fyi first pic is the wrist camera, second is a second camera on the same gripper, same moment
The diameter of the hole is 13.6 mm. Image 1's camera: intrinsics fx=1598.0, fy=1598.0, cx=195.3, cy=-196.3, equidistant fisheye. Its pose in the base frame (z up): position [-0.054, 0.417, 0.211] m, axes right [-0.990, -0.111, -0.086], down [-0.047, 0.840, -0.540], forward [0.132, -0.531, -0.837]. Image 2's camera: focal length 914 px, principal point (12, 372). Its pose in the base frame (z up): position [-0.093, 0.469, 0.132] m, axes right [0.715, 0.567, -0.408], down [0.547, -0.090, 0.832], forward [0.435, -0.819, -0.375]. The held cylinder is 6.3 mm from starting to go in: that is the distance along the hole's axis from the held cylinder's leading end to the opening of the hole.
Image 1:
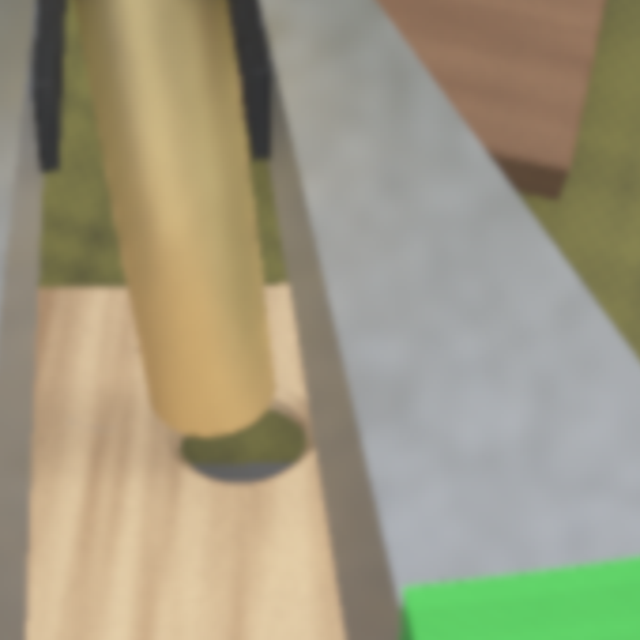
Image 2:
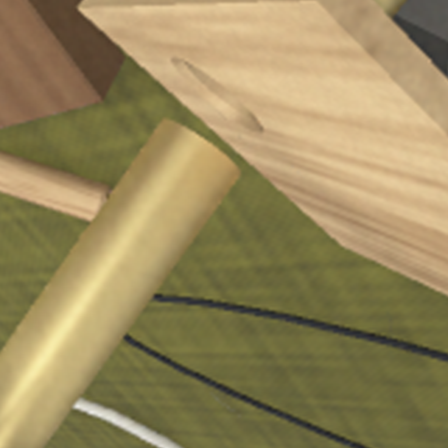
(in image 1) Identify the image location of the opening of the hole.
(242, 430)
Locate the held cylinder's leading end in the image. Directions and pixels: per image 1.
(212, 389)
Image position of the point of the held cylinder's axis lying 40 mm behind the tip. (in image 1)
(162, 72)
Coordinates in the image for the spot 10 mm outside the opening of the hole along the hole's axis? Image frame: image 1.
(237, 360)
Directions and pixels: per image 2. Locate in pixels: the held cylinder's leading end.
(201, 147)
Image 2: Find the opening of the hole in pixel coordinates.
(217, 95)
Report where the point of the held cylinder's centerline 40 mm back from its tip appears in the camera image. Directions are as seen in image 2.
(32, 384)
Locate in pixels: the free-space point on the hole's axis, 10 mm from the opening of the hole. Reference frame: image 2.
(168, 156)
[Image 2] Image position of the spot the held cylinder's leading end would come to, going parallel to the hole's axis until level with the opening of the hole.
(232, 109)
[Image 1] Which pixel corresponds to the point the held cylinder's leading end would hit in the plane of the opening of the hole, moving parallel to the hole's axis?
(216, 432)
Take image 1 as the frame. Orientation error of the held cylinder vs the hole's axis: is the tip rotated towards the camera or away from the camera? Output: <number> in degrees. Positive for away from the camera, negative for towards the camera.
3
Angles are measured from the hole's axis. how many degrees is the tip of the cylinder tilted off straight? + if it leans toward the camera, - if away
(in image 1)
-3°
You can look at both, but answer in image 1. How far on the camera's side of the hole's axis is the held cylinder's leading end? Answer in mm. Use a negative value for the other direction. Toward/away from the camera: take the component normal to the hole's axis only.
0
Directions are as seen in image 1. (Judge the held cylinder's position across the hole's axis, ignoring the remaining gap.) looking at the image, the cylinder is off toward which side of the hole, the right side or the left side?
the left side
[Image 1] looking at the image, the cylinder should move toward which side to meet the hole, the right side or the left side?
the right side
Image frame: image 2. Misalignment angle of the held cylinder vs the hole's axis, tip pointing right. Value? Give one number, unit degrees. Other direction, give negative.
-4
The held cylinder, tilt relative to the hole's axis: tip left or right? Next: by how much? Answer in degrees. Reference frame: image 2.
Left, 4°
